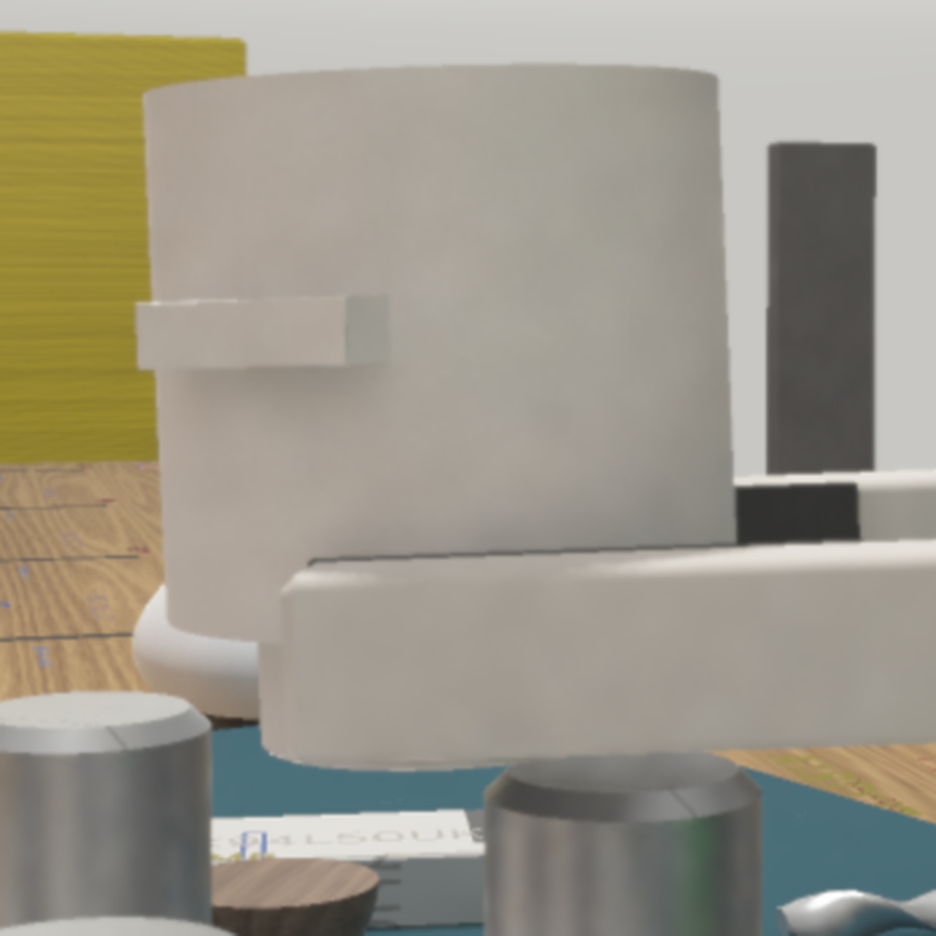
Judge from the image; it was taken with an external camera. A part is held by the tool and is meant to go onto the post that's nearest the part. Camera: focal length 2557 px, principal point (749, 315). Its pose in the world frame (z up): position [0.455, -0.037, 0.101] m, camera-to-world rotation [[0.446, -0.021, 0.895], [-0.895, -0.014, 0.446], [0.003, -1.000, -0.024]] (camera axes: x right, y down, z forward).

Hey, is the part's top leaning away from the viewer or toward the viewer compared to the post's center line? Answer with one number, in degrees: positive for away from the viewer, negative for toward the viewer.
0
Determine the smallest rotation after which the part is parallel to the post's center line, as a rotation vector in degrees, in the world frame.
[2, 1, 0]
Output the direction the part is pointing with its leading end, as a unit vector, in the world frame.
[0.02, -0.04, -1.00]
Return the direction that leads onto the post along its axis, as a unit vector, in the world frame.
[0.00, 0.00, -1.00]
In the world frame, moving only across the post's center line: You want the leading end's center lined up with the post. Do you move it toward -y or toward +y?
-y
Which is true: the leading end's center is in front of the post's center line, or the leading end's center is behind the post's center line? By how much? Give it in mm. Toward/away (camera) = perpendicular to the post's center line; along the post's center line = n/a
behind, 2 mm
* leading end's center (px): (461, 731)
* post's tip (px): (623, 768)
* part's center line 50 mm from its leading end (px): (437, 152)
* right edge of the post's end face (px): (738, 766)
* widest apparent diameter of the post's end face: 231 px
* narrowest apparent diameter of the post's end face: 47 px
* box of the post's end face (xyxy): [507, 746, 738, 792]
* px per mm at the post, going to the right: 11.6
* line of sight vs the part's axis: 80 degrees
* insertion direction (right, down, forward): [0.00, 1.00, 0.02]
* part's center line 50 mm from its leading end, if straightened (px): (461, 151)
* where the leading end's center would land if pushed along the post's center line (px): (461, 766)
